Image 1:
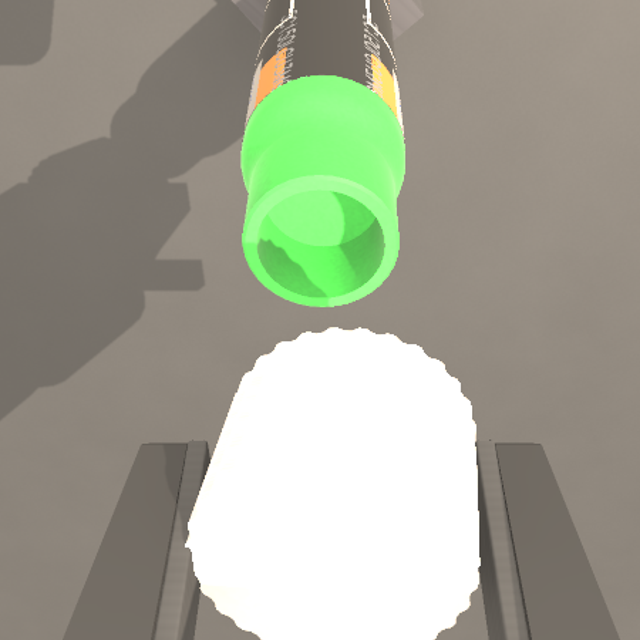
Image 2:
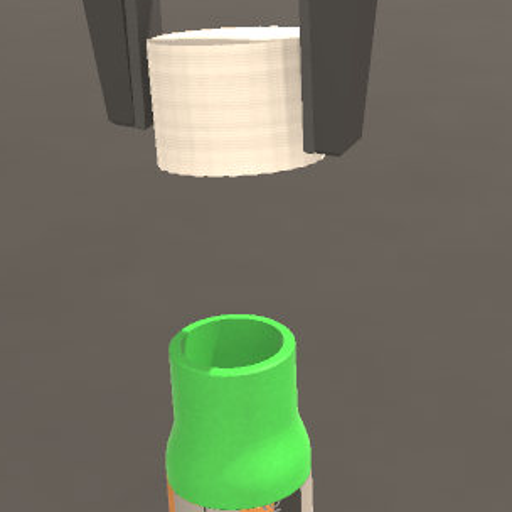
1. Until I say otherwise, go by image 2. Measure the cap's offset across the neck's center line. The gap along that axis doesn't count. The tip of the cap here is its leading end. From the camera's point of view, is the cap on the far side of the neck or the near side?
The near side
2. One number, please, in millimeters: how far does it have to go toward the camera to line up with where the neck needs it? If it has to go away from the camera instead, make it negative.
-3 mm
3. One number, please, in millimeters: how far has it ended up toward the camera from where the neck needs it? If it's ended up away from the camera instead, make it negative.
+3 mm
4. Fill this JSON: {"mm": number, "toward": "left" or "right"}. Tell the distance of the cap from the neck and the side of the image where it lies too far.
{"mm": 4, "toward": "right"}
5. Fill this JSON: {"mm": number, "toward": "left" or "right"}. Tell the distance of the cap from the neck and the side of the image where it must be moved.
{"mm": 4, "toward": "left"}
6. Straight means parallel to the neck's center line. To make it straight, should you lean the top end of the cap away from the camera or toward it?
toward
